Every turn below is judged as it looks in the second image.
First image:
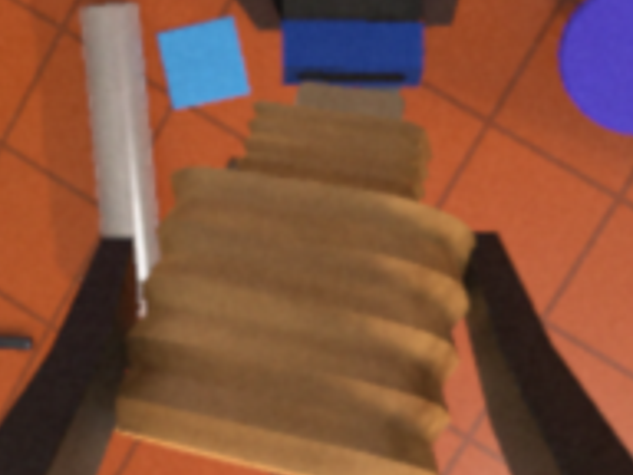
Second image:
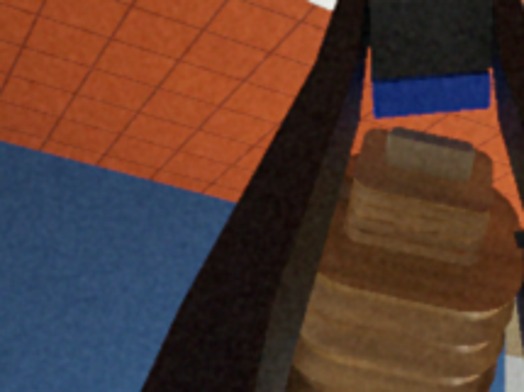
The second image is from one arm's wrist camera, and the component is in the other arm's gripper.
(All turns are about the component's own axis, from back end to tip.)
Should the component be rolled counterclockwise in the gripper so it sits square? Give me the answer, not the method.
Yes
